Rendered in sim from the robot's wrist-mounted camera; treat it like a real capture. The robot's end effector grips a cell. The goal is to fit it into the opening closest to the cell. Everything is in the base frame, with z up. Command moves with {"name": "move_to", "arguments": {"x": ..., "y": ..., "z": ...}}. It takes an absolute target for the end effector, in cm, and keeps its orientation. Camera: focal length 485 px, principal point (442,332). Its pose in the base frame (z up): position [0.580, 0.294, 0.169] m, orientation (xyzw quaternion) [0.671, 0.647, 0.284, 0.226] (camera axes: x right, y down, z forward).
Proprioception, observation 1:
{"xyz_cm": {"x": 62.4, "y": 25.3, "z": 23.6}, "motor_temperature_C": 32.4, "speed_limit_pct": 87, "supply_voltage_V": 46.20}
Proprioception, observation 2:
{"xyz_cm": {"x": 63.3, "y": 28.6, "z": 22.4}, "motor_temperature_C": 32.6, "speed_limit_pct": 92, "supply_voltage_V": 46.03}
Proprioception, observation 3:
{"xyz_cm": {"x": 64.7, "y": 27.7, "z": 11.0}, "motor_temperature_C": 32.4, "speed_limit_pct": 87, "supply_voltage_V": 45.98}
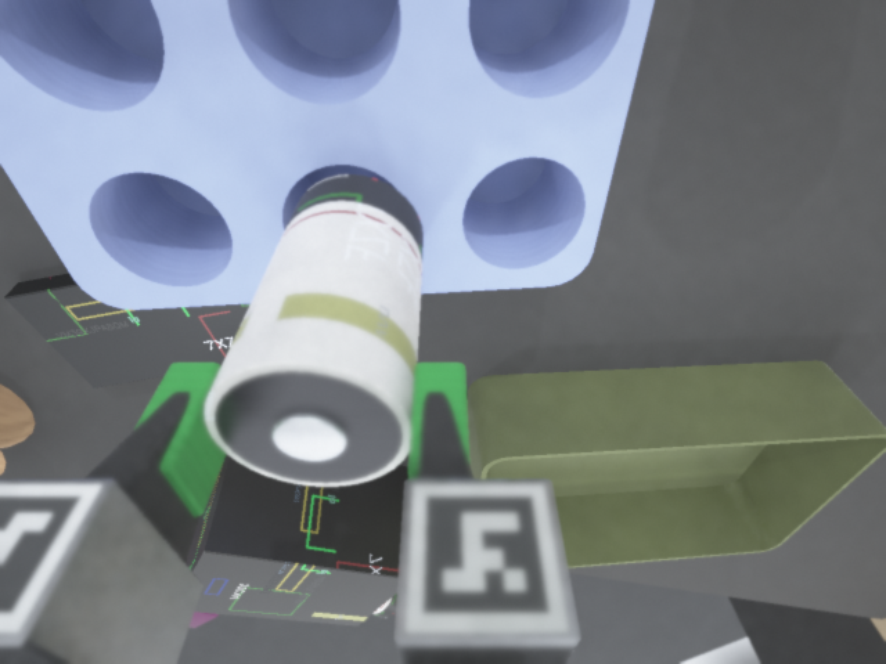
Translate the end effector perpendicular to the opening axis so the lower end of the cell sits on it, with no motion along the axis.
{"name": "move_to", "arguments": {"x": 64.8, "y": 27.4, "z": 11.0}}
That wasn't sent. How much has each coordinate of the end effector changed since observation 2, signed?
{"x": 1.4, "y": -0.9, "z": -11.4}
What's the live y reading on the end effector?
27.7
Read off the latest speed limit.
87%
